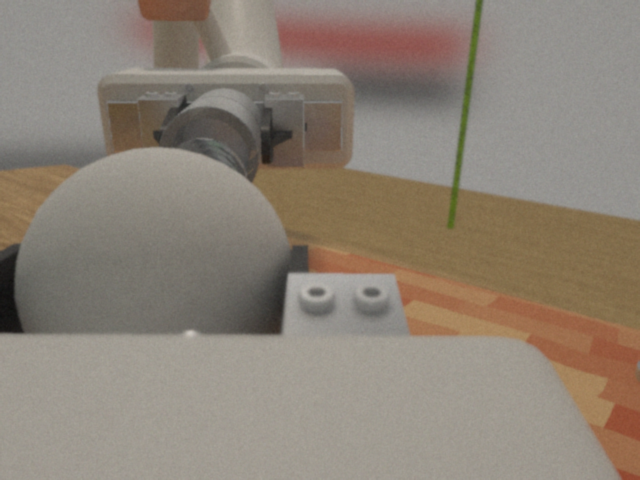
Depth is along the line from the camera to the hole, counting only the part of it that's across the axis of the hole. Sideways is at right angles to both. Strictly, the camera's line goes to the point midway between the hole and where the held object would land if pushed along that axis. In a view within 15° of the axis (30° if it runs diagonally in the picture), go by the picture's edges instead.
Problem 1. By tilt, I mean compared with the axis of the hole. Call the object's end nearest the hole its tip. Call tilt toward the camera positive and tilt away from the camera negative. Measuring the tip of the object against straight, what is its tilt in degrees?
+6.0°
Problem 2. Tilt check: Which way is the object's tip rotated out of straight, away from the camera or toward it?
The tip is rotated 6.0° toward the camera.
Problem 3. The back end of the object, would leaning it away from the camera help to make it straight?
No
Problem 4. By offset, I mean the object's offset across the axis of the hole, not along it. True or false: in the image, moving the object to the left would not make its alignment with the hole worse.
True
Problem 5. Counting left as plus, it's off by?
-2 mm
